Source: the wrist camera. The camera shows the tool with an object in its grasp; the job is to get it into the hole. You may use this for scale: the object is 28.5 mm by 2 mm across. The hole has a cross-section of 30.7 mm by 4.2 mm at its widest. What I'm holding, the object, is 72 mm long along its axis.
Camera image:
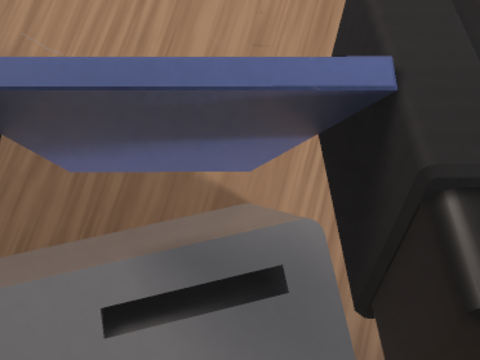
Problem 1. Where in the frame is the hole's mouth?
(196, 300)
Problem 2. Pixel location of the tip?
(160, 165)
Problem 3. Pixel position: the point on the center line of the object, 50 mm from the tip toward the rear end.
(160, 122)
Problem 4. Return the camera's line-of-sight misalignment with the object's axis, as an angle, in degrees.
4°
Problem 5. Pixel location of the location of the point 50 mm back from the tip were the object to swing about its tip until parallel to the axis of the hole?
(212, 166)
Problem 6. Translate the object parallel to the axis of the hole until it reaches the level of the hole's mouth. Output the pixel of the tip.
(155, 165)
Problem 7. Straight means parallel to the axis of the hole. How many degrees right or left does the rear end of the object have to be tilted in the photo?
5° right.
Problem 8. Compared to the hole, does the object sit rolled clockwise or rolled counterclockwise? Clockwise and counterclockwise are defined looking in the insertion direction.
clockwise
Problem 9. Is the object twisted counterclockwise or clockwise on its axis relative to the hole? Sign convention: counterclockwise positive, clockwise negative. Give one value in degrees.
-11
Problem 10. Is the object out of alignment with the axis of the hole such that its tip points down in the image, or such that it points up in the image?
down
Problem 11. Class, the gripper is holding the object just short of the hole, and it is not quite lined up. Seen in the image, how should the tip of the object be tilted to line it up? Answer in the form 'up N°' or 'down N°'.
up 4°
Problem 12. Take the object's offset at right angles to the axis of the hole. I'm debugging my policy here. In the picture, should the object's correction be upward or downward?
Downward
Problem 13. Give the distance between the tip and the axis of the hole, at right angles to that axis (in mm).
21.5 mm
